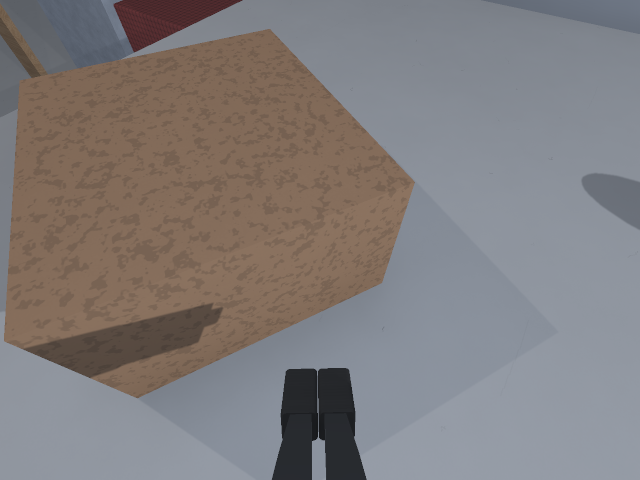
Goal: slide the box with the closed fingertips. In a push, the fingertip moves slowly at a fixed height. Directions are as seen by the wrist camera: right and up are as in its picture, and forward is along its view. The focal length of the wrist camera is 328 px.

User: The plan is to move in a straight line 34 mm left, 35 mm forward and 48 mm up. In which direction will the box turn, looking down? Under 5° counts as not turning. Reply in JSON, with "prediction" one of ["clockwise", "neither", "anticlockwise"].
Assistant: {"prediction": "neither"}

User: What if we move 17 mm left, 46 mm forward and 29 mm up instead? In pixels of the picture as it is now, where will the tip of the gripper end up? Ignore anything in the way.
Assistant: (280, 270)

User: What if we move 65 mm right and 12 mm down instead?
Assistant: (537, 421)

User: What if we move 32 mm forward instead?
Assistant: (318, 346)

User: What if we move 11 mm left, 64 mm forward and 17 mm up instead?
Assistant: (296, 291)

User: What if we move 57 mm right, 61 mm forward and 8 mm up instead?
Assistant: (436, 310)

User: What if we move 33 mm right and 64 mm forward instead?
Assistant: (385, 325)

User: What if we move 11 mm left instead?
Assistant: (280, 381)

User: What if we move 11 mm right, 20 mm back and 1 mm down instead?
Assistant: (364, 421)
